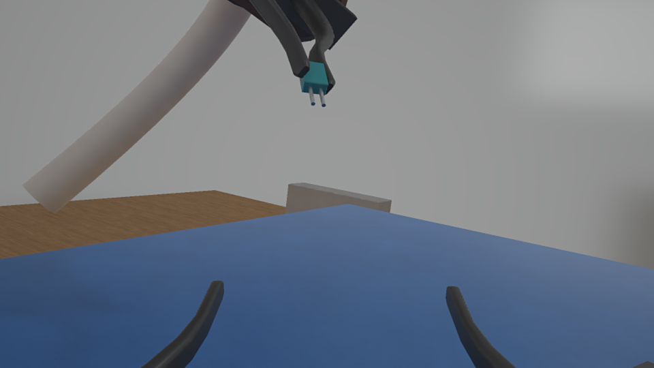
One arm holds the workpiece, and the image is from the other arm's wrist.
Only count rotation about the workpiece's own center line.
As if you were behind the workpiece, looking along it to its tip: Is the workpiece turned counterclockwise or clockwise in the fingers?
Clockwise
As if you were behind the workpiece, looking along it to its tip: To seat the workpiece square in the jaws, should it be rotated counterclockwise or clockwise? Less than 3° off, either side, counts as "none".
Counterclockwise
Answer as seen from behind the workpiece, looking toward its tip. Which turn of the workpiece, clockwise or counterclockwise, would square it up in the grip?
Counterclockwise
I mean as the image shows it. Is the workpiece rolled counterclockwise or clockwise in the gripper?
Counterclockwise
